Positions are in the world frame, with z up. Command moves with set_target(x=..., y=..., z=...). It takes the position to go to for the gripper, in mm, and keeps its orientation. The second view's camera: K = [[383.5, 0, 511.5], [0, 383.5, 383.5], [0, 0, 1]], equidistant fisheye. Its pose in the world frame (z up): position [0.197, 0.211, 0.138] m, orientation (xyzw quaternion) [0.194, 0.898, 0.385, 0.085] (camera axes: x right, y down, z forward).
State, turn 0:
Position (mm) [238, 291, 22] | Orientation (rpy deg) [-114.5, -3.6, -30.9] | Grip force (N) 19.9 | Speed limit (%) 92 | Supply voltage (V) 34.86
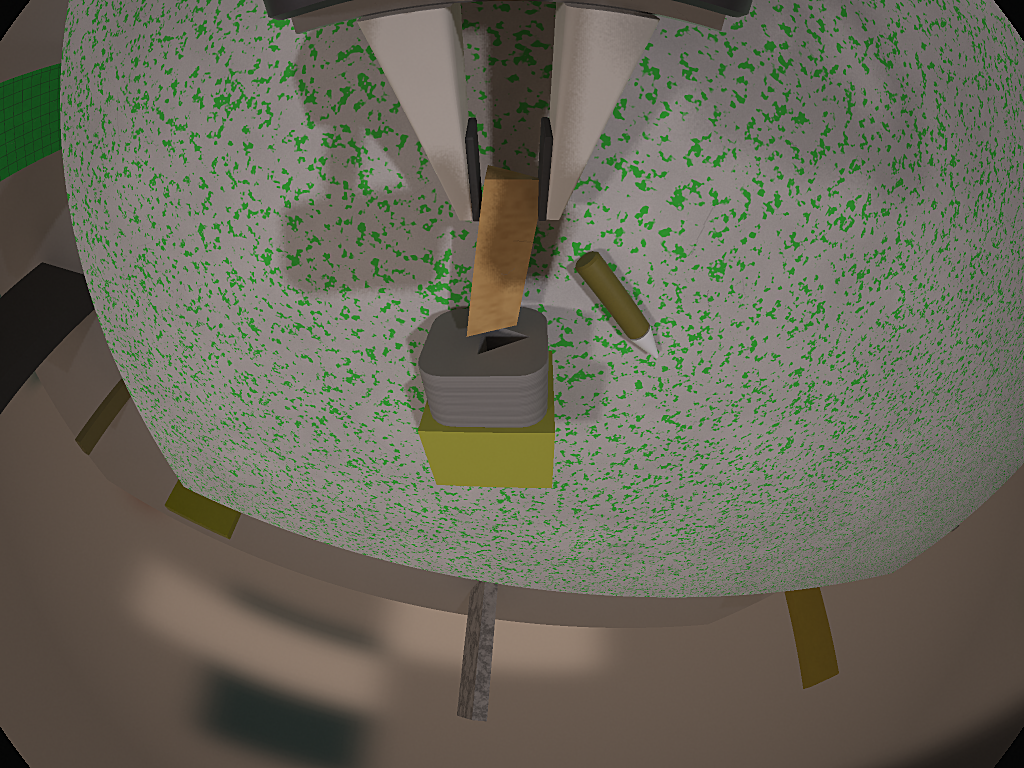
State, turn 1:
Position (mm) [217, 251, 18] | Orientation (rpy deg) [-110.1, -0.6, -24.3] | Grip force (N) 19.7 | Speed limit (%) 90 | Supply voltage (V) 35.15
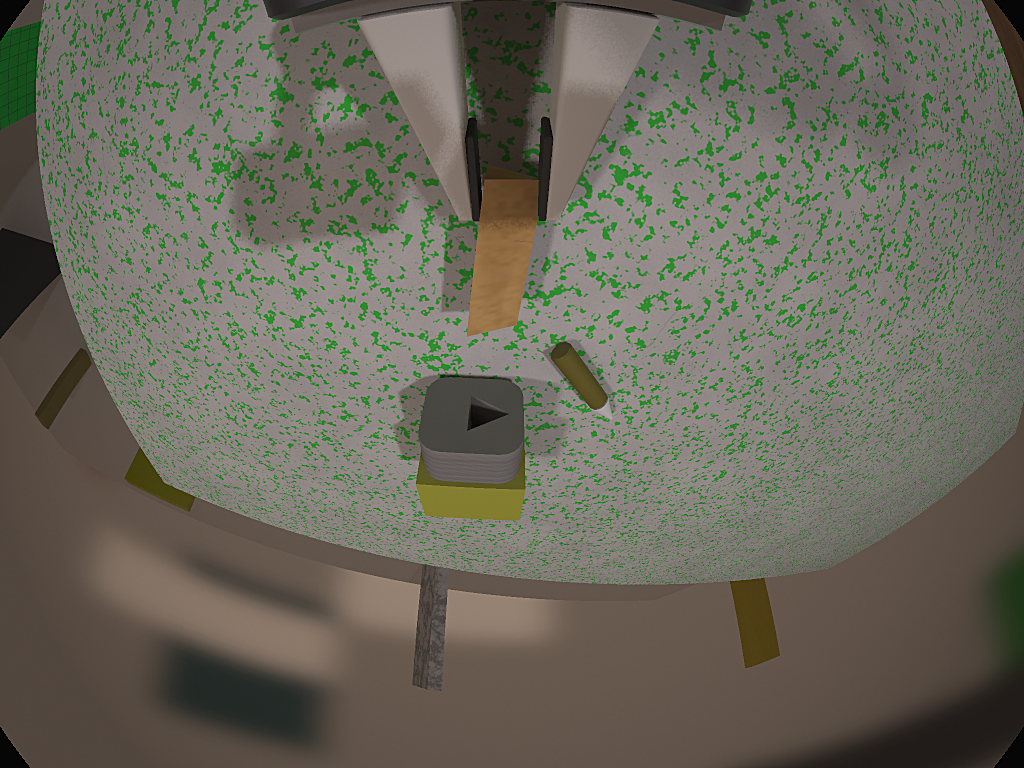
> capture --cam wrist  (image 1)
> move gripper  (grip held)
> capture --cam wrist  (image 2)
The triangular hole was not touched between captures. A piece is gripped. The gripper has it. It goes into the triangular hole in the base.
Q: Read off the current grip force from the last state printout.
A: 19.7 N

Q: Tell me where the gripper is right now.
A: [217, 251, 18]

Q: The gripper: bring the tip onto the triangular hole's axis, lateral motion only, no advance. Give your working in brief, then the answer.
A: Now at [217, 251, 18]
Move by [0, 0, 5]
x: 217 + 0 = 217
y: 251 + 0 = 251
z: 18 + 5 = 23
Final answer: set_target(x=217, y=251, z=23)

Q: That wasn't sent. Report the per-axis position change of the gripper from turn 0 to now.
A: [-21, -40, -4]
